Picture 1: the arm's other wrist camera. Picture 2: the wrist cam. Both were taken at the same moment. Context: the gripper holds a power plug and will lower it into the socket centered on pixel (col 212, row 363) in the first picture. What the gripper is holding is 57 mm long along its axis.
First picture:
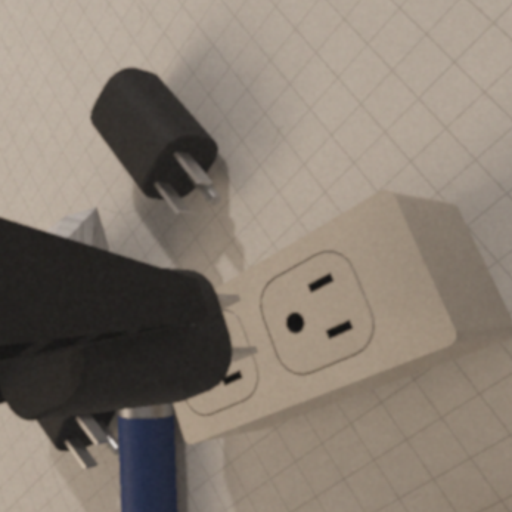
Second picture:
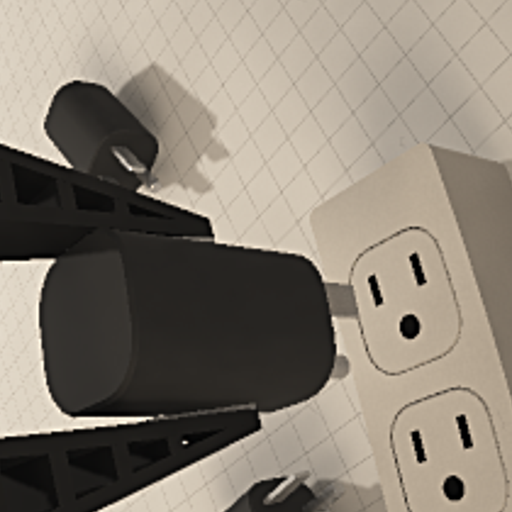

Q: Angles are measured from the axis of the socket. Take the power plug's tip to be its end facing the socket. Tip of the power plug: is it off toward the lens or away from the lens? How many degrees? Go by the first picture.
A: Away from the lens, 3°

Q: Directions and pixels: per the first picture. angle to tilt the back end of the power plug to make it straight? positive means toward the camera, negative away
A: -3°
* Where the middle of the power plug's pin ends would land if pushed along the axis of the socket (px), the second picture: (418, 334)

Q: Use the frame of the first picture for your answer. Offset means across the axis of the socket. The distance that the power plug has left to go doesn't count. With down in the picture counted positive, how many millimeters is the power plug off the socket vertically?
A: -7 mm

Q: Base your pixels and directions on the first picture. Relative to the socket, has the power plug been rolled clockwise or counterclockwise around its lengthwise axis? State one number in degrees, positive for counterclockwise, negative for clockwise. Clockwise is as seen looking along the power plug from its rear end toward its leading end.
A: -2

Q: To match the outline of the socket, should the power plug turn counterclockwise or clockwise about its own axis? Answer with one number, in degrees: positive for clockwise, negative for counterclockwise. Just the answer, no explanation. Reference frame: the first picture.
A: -2
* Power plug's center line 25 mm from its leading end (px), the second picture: (240, 332)
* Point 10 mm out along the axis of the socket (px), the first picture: (189, 365)
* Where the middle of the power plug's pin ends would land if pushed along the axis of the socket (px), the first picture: (290, 331)
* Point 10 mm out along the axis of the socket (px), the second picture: (420, 469)
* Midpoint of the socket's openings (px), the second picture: (447, 462)
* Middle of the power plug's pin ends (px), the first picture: (221, 335)
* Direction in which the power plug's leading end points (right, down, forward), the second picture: [0.81, 0.07, 0.58]
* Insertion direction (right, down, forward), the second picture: [0.80, 0.01, 0.60]

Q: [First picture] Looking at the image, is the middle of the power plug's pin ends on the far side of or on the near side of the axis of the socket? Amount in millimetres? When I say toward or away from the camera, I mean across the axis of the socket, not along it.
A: 28 mm to the near side

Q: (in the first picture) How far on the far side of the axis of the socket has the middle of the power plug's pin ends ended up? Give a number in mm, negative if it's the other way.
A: -28
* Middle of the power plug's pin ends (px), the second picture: (336, 337)
